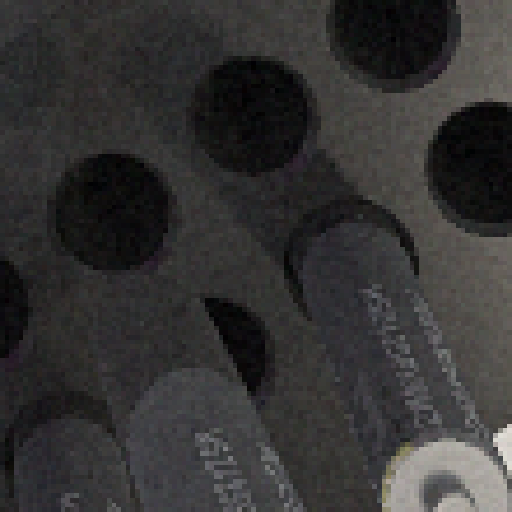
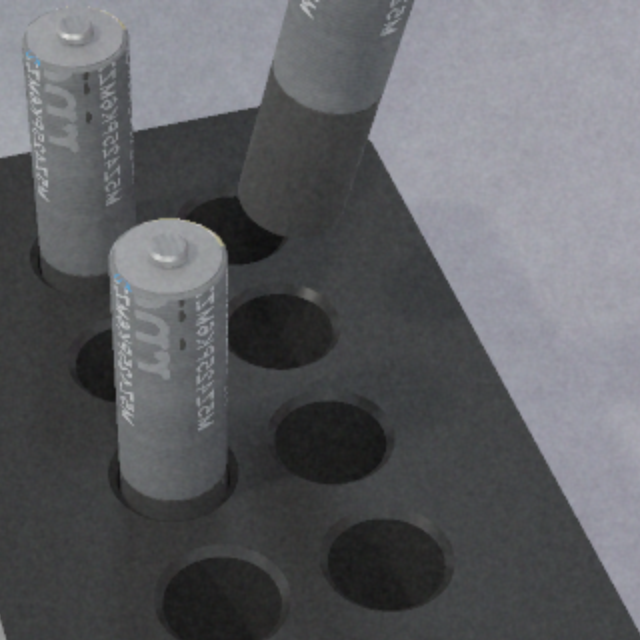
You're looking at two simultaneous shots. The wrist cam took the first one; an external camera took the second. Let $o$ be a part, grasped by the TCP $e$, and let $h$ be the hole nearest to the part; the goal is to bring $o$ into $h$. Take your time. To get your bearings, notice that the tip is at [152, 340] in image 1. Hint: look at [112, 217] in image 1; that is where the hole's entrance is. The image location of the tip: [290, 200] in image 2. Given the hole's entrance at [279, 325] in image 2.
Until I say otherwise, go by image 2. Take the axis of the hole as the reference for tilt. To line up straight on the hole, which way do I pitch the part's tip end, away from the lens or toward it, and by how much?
Toward the lens, 5.5°

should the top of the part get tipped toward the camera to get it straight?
no

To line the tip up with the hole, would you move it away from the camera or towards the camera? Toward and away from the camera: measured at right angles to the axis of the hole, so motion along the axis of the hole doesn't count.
away

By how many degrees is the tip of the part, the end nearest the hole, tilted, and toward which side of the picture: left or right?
10.4° to the left

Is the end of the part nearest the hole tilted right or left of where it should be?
left
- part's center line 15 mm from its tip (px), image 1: [189, 432]
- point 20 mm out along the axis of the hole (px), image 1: [143, 364]
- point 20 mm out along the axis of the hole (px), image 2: [284, 178]
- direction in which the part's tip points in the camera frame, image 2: [-0.16, 0.55, 0.82]
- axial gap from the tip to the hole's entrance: 18 mm
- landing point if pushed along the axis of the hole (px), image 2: [285, 333]
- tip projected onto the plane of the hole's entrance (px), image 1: [122, 208]
